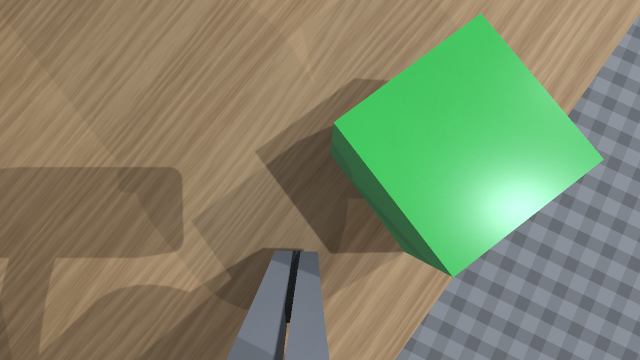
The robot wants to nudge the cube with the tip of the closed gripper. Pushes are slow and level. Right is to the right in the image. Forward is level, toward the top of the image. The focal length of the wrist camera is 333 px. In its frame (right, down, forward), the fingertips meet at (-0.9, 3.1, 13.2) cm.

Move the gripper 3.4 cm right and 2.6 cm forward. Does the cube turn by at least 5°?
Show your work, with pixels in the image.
The push goes from (297, 258) to (382, 191).
In the image, it goes mostly right.
The center of mass is at (435, 156). Projected to the push's height, it's at (420, 163).
The push's line passes through the center of mass.
Pushing right, through the center of mass, slides it with almost no turn.
Answer: No.
